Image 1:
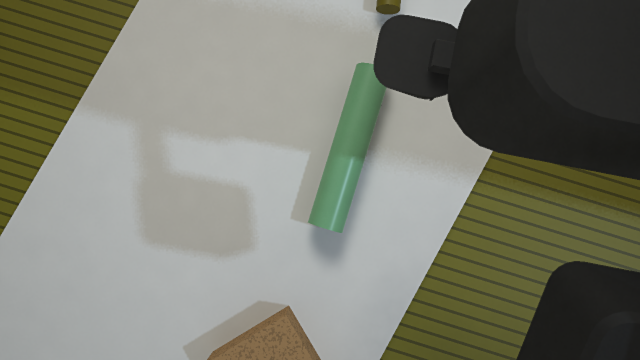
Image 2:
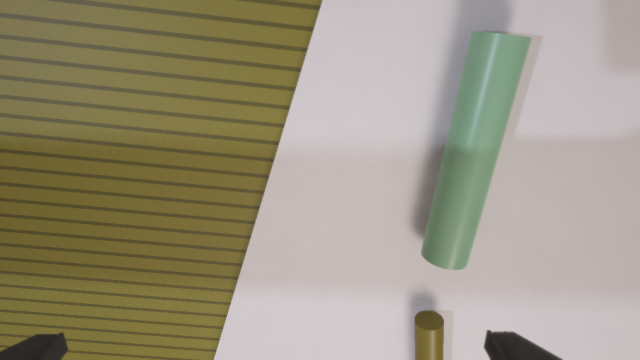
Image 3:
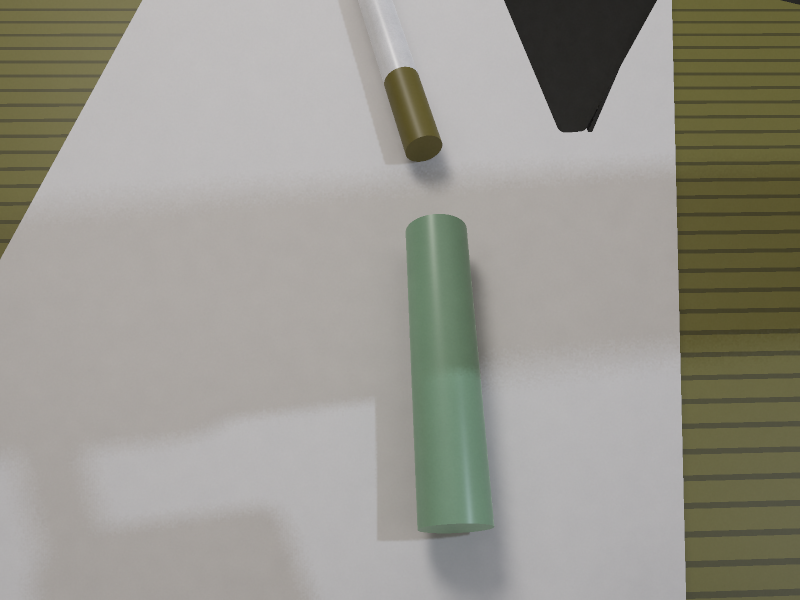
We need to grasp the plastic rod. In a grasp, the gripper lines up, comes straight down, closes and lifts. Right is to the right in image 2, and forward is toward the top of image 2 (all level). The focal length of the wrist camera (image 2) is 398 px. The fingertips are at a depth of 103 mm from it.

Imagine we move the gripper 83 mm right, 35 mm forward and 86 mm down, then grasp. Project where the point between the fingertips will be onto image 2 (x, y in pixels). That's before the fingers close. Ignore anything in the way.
[485, 126]

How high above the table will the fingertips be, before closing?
21 mm

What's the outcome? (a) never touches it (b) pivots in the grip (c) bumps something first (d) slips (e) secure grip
d

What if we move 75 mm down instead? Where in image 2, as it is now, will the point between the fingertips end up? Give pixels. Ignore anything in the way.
[292, 212]

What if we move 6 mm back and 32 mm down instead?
[286, 283]

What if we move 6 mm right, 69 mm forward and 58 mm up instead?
[239, 144]

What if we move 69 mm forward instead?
[263, 61]

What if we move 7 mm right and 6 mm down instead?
[303, 321]

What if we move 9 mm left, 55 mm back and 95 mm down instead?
[280, 289]
